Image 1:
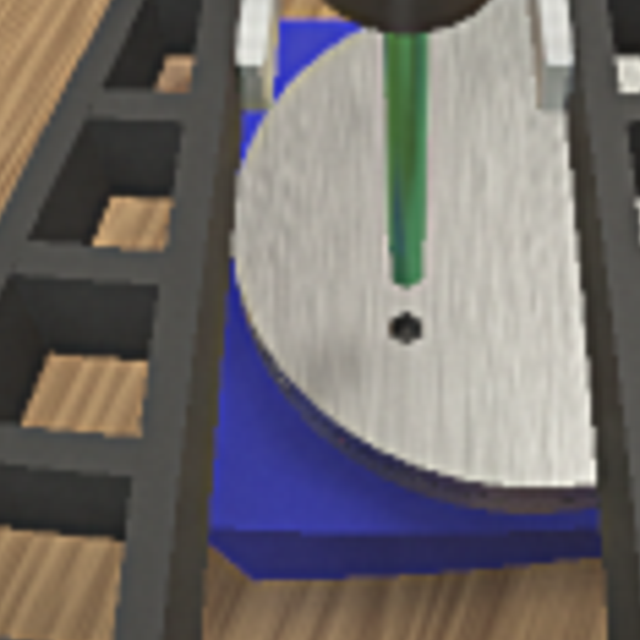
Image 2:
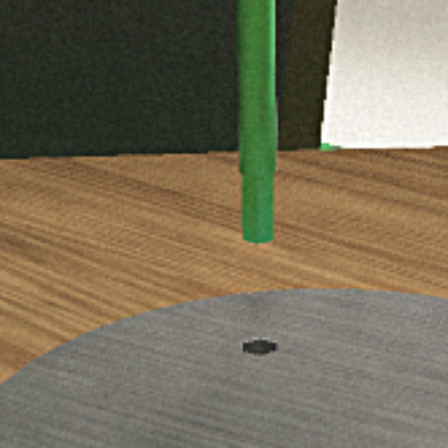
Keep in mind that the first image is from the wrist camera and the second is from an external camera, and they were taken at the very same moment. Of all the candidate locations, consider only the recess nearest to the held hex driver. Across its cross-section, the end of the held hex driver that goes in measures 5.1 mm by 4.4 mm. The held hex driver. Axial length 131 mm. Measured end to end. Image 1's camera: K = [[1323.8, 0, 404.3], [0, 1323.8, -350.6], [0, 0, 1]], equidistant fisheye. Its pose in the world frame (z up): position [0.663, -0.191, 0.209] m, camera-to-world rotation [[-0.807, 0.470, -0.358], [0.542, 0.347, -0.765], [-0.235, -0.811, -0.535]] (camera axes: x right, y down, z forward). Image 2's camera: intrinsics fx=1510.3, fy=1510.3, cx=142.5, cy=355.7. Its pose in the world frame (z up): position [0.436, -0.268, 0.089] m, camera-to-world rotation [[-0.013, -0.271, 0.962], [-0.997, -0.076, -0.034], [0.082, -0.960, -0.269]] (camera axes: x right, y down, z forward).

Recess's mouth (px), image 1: [406, 328]
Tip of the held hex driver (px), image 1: [406, 274]
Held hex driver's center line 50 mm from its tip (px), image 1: [406, 50]
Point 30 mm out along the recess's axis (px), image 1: [406, 225]
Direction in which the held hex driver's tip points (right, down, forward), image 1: [0.00, 0.84, 0.55]
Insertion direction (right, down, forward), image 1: [0.00, 0.83, 0.55]
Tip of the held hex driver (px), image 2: [258, 238]
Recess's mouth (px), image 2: [259, 346]
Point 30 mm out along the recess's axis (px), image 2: [256, 148]
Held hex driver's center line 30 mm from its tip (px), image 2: [255, 25]
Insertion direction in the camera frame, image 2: [0.05, 0.89, 0.45]
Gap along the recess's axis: 16.8 mm
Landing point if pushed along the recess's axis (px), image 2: [259, 346]
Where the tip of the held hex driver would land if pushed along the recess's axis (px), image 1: [406, 328]
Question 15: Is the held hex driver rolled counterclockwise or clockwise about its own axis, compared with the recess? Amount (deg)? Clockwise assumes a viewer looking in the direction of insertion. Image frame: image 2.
Hard to tell from this view: probably between 6 deg clockwise and 29 deg counterclockwise. I'd look again from closer, or from another side.
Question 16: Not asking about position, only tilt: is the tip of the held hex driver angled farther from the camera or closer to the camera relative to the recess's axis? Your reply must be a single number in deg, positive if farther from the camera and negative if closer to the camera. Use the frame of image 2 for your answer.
0
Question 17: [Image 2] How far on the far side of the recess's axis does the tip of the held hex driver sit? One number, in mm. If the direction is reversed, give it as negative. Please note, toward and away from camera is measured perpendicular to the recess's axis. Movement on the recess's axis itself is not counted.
0.0
